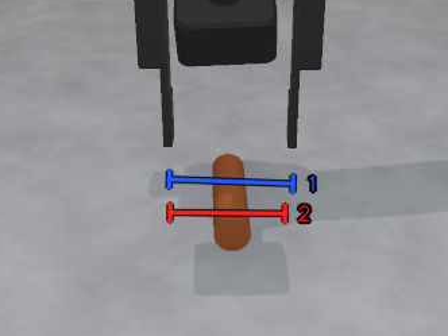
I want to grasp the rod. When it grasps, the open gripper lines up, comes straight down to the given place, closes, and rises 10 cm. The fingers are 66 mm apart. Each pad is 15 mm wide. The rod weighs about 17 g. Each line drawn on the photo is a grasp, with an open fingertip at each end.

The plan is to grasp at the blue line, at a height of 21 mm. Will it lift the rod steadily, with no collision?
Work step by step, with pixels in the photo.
Open fingertips: (169, 179) and (292, 183)
Way in: clear.
Between the pads: nothing. They close 2 mm short of it.
Answer: No
